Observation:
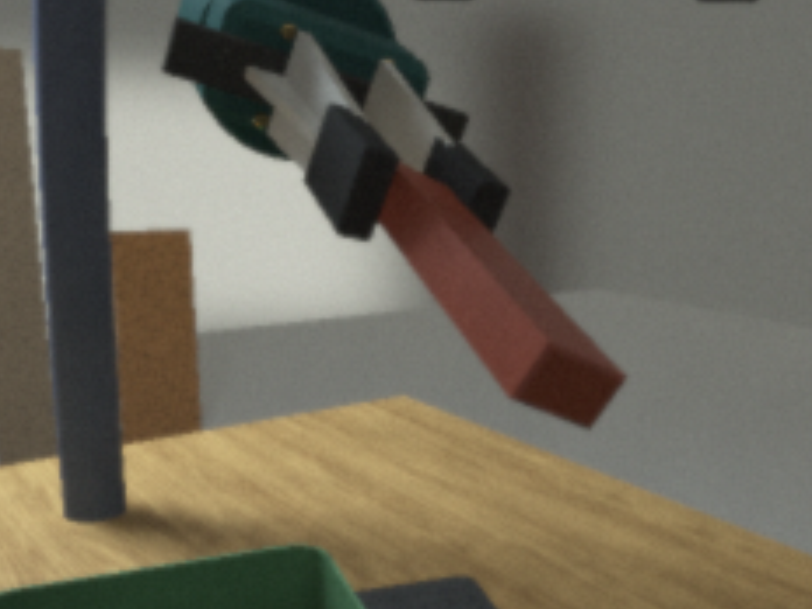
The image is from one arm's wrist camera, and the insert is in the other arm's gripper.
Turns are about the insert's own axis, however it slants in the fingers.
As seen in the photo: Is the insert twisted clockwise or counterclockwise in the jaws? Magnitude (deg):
12 degrees clockwise
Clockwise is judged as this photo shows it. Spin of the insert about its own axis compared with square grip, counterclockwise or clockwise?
Clockwise
